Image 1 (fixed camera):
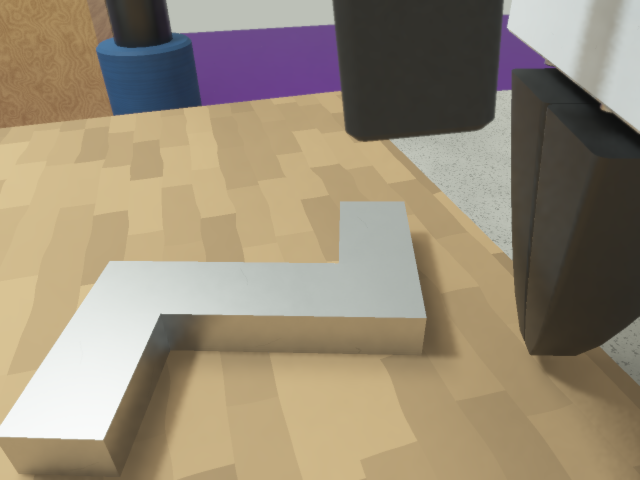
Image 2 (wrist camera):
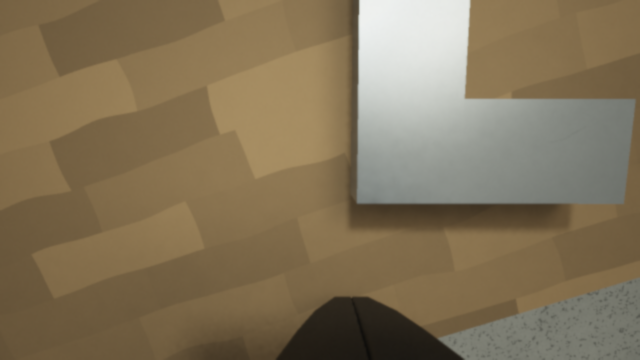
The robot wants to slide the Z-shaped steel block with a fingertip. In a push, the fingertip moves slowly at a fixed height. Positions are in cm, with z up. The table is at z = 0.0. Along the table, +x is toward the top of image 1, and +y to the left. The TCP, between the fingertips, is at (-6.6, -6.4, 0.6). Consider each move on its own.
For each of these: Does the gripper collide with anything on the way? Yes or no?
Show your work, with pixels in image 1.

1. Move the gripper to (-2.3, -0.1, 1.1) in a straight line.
Path of the gripper's tip: (546, 344) to (348, 258)
Height above the table: 0.6 cm to 1.1 cm
After 3.7 cm, a finger hits the Z-shaped steel block at (421, 296).
Answer: Yes

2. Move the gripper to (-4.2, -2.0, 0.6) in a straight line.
Path of the gripper's tip: (546, 344) to (403, 298)
Height above the table: 0.6 cm to 0.6 cm
After 3.4 cm, a finger hits the Z-shaped steel block at (420, 289).
Answer: Yes
